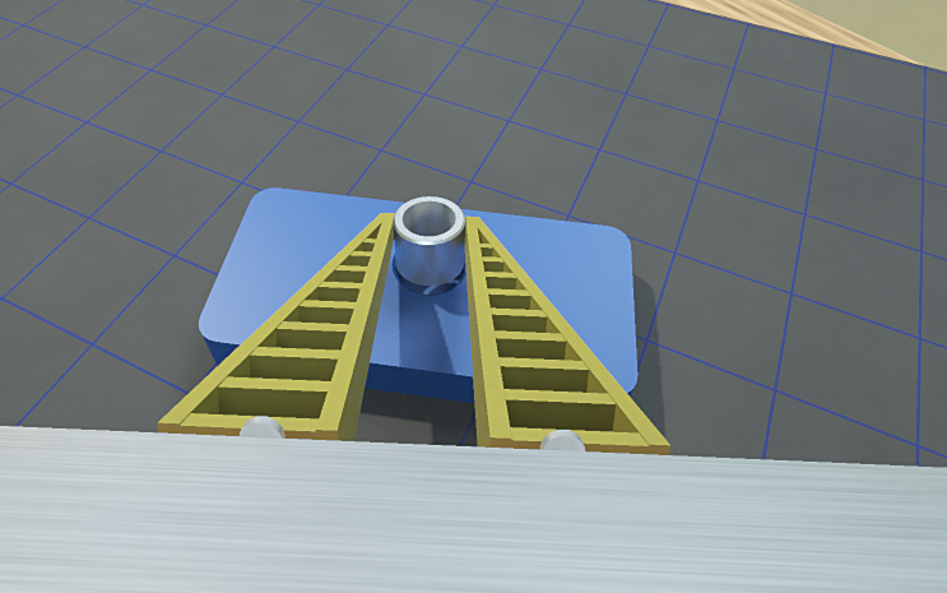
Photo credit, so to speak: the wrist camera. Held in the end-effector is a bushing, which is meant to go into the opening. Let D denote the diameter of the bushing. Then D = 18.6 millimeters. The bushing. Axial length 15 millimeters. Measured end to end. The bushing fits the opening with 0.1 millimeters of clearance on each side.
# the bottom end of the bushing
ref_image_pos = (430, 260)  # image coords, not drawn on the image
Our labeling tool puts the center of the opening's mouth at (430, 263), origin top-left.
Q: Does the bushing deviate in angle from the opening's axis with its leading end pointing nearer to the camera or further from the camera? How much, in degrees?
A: Nearer, 8°

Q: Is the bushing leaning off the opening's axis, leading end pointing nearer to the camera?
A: Yes

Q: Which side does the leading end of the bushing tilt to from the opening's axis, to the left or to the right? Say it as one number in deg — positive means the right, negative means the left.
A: +1

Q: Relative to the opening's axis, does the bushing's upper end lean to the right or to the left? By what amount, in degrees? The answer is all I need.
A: Left, 1°

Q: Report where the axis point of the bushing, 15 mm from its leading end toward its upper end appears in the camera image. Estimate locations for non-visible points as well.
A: (429, 219)

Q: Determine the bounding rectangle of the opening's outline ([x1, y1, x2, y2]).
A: [395, 237, 464, 292]

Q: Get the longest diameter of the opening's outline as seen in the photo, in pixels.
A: 69 px

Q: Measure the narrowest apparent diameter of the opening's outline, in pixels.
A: 55 px

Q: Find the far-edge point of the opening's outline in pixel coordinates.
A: (430, 237)

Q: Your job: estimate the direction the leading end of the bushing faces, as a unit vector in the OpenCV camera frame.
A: [0.01, 0.75, 0.66]

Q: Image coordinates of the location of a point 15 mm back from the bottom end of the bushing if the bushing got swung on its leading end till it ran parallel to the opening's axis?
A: (430, 224)

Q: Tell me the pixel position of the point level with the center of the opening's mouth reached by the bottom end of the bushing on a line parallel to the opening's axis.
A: (430, 263)
